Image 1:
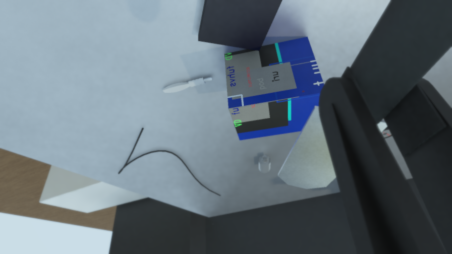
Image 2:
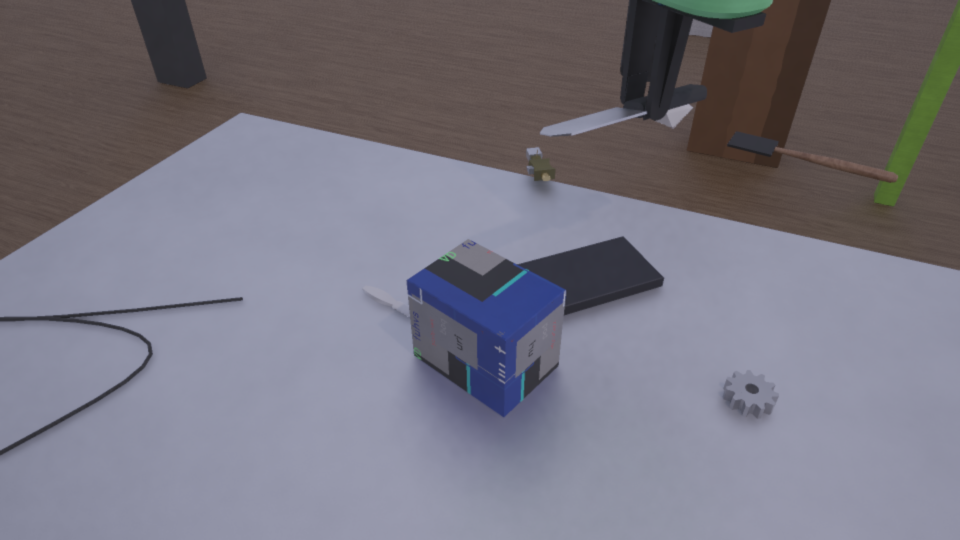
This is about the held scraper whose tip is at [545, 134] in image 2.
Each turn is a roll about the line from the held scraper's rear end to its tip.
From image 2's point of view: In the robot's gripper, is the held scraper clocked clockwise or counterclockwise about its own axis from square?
Counterclockwise

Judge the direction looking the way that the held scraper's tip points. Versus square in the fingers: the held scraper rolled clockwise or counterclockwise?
Clockwise

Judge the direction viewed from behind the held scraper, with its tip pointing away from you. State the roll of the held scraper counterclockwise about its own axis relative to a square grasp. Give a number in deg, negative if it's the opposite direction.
-16
